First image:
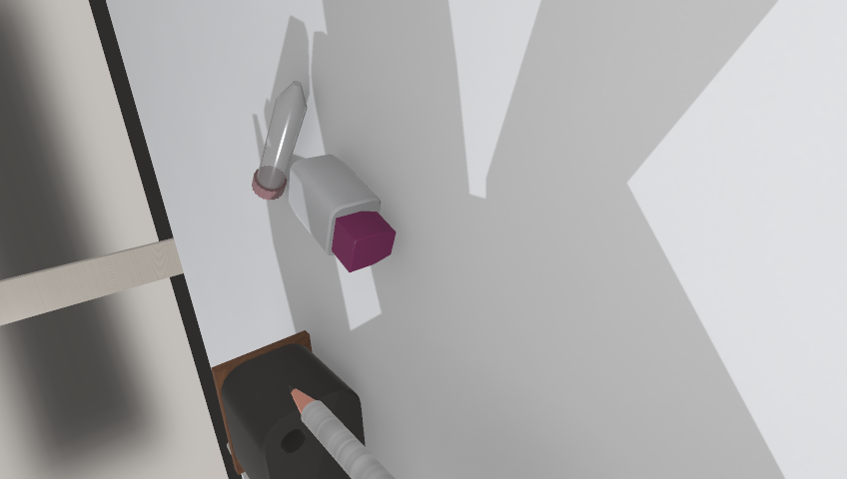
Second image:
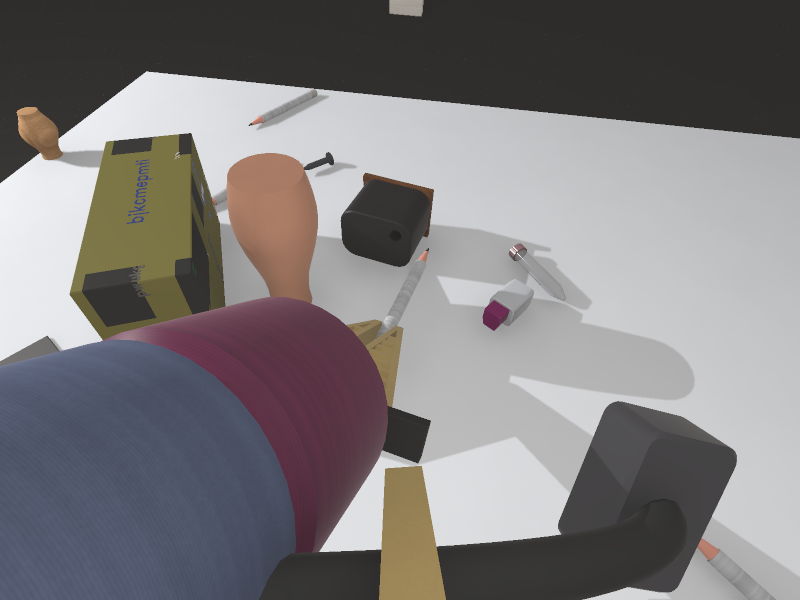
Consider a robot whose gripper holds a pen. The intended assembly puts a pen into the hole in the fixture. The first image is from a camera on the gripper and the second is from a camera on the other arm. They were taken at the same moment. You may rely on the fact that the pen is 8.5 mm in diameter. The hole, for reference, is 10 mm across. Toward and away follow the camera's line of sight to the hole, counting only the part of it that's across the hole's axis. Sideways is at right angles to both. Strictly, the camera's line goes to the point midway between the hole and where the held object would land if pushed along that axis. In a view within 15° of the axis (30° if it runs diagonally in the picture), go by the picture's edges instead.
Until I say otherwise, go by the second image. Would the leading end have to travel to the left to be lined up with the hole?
yes
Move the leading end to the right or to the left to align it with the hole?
left
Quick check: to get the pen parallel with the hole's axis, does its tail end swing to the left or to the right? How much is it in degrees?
0°
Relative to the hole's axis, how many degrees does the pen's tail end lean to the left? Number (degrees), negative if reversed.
0
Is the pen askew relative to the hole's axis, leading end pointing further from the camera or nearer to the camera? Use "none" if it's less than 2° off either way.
none
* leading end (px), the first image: (289, 386)
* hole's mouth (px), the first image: (293, 441)
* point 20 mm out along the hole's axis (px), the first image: (318, 473)
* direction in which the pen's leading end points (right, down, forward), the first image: [-0.63, -0.27, 0.73]
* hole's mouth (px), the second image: (395, 236)
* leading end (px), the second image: (428, 248)
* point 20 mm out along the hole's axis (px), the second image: (385, 253)
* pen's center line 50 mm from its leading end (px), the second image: (404, 296)
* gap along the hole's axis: 2 mm
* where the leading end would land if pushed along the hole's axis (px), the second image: (429, 246)
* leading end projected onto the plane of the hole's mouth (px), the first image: (286, 383)
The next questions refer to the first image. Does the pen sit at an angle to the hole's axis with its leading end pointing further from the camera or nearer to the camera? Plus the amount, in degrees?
0°
